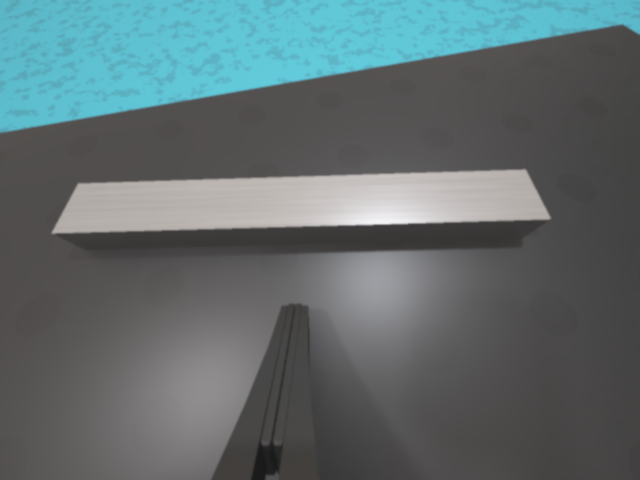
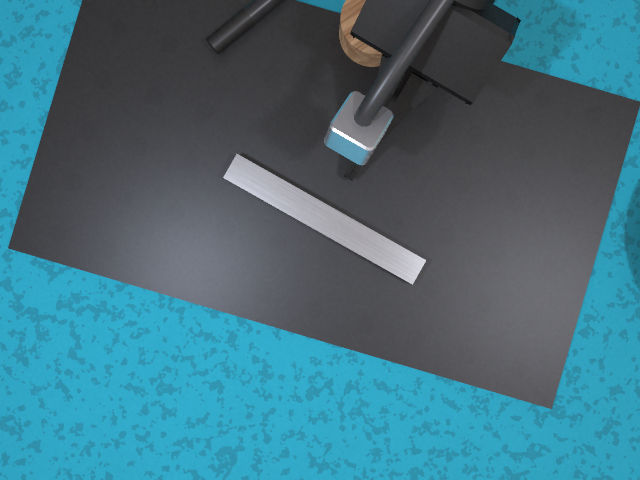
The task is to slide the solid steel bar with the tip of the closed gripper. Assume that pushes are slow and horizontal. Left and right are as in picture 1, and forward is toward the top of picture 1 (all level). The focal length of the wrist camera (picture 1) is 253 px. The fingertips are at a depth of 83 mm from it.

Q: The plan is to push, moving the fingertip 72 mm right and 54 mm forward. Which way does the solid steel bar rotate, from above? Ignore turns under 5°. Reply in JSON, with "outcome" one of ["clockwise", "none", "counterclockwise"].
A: {"outcome": "counterclockwise"}
